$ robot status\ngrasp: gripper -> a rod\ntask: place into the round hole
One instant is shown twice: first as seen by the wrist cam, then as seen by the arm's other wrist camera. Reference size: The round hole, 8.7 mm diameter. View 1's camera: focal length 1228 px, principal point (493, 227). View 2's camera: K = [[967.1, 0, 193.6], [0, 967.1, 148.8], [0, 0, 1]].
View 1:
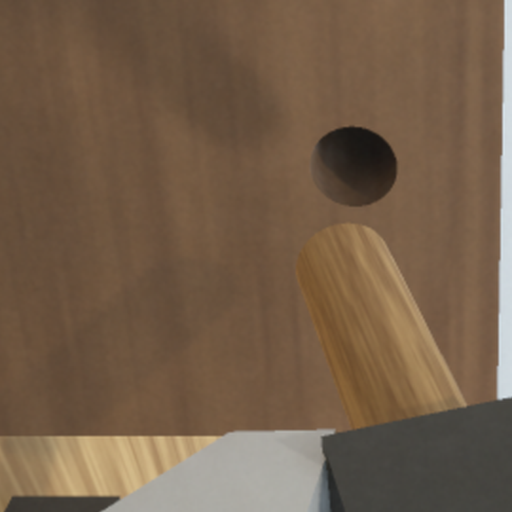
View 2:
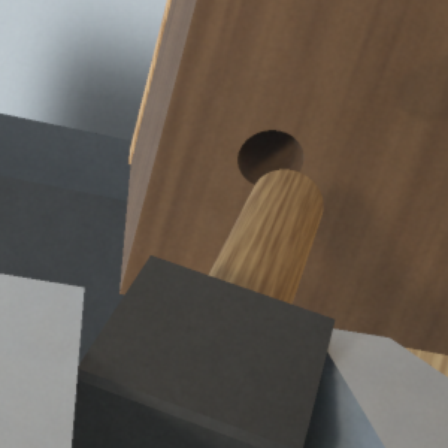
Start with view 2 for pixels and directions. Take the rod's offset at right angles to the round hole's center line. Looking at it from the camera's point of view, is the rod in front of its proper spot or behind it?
front
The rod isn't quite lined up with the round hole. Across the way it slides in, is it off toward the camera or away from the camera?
toward
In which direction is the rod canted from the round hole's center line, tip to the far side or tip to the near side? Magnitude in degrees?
Far side, 10°
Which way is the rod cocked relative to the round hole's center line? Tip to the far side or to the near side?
Far side
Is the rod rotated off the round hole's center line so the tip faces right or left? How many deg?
Right, 14°
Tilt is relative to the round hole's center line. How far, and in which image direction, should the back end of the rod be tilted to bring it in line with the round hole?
14° to the right
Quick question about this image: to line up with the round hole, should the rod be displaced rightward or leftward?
It should be displaced leftward.
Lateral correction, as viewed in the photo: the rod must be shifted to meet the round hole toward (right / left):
Left
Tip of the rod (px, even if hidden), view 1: (341, 260)
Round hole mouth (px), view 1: (353, 167)
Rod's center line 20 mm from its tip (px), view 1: (396, 389)
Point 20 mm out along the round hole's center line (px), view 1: (334, 262)
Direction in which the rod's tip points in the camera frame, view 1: [-0.31, -0.47, 0.83]
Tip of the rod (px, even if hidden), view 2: (288, 200)
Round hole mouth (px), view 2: (270, 159)
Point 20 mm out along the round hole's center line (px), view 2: (285, 247)
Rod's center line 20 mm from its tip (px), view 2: (252, 285)
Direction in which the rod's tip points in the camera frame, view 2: [0.26, -0.37, 0.89]
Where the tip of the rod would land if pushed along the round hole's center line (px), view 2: (277, 140)
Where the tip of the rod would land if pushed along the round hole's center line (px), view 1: (354, 193)
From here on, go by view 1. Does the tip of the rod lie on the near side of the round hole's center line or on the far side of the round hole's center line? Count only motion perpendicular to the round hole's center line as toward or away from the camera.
Far side
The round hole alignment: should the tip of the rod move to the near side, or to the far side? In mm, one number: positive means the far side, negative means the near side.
-2.8
